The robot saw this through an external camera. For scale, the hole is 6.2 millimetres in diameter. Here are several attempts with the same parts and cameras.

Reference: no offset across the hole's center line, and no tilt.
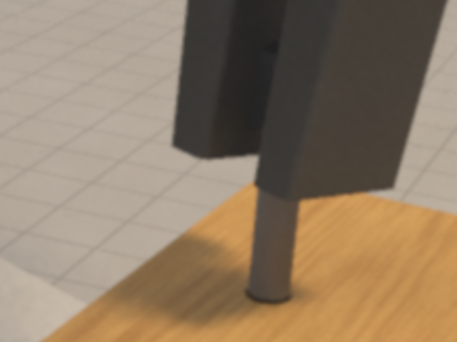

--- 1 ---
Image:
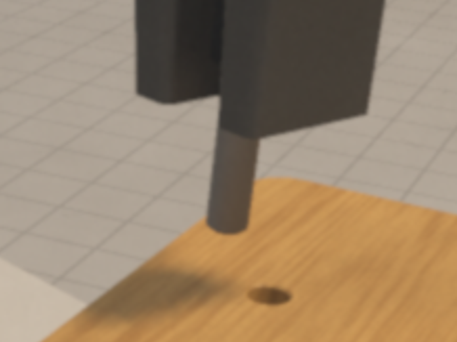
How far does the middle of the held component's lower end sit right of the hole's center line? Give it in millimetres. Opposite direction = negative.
-6.6

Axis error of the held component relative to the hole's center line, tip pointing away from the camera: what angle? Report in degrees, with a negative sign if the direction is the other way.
6

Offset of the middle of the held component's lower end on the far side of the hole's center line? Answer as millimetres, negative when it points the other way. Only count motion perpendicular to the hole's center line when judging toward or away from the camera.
1.0
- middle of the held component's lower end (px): (226, 226)
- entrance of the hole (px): (268, 294)
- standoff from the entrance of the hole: 9.2 mm

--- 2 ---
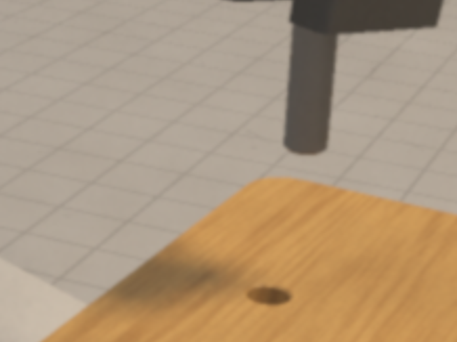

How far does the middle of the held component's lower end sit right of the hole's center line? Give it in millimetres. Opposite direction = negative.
2.8

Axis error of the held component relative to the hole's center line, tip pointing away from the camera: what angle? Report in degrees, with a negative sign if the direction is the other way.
1

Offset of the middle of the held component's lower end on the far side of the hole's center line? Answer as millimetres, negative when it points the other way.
0.7
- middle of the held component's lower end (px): (305, 148)
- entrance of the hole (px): (268, 294)
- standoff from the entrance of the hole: 21.3 mm

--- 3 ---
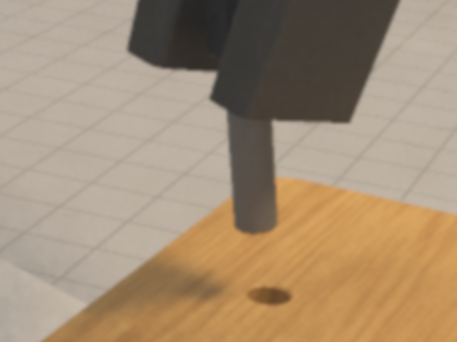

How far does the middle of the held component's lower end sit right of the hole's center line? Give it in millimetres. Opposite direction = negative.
-2.6

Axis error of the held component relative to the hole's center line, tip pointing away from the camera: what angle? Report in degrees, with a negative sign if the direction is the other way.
0

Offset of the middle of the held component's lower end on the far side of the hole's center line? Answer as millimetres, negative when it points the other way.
-2.2
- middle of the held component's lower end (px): (256, 227)
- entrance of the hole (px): (268, 294)
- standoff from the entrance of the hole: 10.7 mm

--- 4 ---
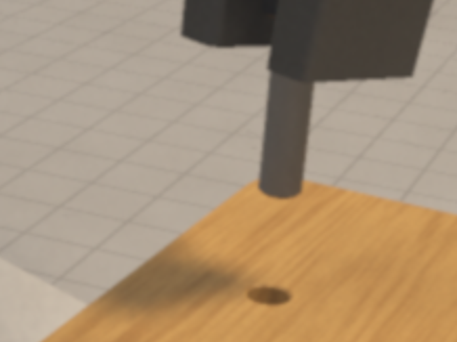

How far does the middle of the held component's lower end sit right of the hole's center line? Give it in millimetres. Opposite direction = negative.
0.1

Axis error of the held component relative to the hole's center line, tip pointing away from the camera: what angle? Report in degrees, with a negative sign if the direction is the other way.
0

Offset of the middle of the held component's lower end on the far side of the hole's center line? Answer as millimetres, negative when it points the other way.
0.1
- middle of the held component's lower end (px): (279, 191)
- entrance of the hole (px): (268, 294)
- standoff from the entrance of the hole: 15.2 mm

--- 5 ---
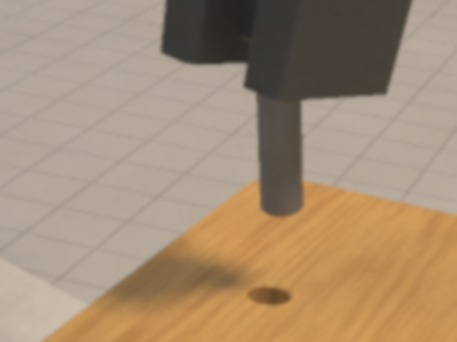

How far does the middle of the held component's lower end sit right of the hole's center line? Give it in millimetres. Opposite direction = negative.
0.6

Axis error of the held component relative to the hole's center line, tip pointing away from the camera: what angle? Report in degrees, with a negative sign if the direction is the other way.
-1

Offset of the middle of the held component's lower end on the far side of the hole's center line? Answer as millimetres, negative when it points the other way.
1.3
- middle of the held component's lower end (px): (281, 210)
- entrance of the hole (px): (268, 294)
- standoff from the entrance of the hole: 12.1 mm

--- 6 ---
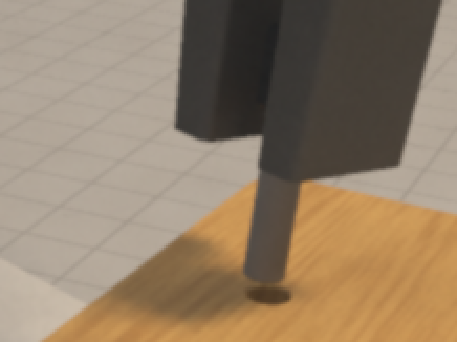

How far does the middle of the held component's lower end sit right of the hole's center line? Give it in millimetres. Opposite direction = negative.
-0.9

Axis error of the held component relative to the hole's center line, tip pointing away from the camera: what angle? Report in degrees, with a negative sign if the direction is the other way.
-3

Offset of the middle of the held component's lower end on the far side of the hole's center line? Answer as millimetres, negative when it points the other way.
-0.9
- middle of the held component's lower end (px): (263, 276)
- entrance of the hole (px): (268, 294)
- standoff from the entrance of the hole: 3.0 mm

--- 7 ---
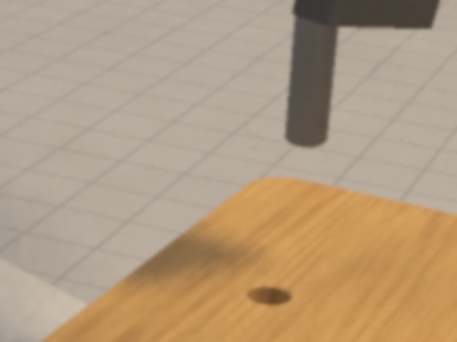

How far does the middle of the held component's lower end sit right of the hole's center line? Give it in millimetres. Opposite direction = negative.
2.8

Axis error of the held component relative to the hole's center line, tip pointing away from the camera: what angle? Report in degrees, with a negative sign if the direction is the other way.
1

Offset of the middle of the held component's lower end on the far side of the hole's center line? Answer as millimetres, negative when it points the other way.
8.6
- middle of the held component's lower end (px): (305, 141)
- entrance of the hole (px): (268, 294)
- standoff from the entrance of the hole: 19.5 mm
